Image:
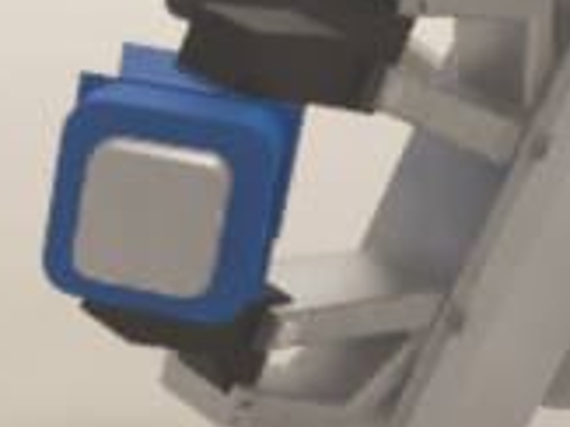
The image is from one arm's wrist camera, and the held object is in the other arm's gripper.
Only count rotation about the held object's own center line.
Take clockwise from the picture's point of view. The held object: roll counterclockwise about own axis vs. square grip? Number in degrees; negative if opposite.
+11.4
